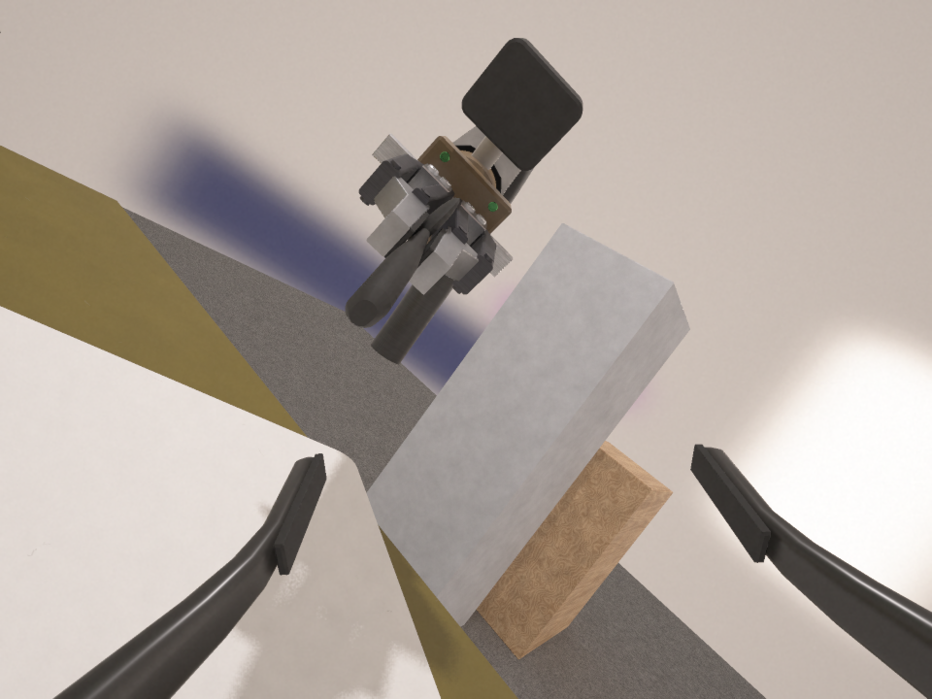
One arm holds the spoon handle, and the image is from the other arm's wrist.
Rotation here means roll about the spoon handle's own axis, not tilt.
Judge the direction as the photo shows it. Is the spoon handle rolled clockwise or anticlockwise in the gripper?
Clockwise
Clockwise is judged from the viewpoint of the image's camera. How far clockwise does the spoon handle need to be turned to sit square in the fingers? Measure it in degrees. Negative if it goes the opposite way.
-5
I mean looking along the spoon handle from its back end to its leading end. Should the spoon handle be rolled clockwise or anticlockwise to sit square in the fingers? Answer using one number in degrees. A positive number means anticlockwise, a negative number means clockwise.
-5
